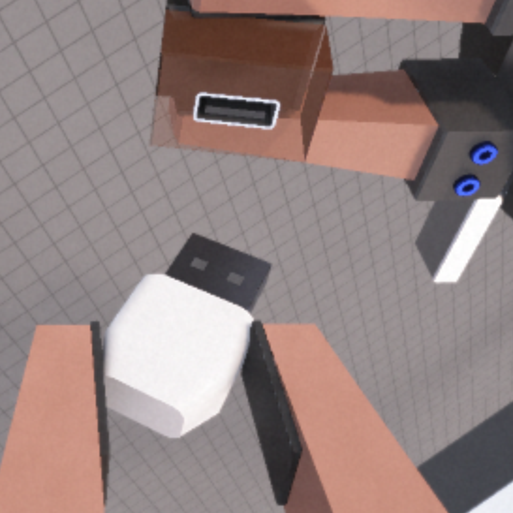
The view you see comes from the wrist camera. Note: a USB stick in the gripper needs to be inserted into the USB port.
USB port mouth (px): (235, 111)
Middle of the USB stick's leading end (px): (229, 257)
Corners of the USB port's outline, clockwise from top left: (199, 94), (277, 103), (271, 126), (195, 118)
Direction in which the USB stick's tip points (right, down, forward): [0.49, -0.56, 0.66]
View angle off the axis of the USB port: 37°
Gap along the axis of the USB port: 26 mm
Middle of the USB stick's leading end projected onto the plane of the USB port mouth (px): (229, 141)
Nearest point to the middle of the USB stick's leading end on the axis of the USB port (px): (236, 226)
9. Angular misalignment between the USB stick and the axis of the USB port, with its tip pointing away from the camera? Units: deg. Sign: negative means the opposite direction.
7
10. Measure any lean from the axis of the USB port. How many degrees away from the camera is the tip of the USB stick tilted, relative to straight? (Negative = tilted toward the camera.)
7°
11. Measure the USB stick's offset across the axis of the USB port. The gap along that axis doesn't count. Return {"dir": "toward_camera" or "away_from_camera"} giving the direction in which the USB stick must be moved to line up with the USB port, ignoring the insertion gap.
{"dir": "toward_camera"}
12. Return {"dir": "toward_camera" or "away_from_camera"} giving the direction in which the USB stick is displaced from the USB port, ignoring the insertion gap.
{"dir": "away_from_camera"}
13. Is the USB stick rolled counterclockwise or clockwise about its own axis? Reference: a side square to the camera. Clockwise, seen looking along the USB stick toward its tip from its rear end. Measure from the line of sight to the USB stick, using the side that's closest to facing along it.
Counterclockwise
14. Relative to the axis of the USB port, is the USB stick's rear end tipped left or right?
Left
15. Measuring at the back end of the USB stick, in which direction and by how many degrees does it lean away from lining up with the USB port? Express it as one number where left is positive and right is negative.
+20°
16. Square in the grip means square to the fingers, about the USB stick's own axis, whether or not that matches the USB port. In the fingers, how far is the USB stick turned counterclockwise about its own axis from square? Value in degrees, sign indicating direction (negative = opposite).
-2
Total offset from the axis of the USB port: 6 mm
